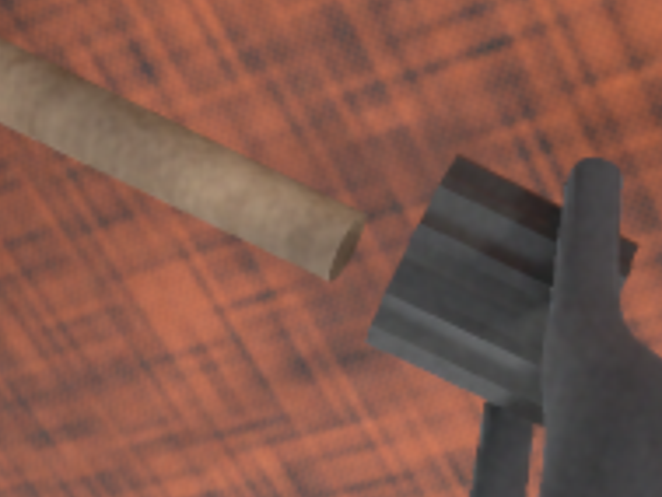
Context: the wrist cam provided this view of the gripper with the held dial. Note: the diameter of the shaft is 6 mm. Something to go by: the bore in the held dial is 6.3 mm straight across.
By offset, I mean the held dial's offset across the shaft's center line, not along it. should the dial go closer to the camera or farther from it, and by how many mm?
closer to the camera, 8 mm

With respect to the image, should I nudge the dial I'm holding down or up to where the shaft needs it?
down

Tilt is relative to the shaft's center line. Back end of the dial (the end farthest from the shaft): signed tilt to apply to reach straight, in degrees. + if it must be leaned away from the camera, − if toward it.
-7°

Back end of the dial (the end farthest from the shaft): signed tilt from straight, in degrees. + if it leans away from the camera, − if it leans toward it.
7°
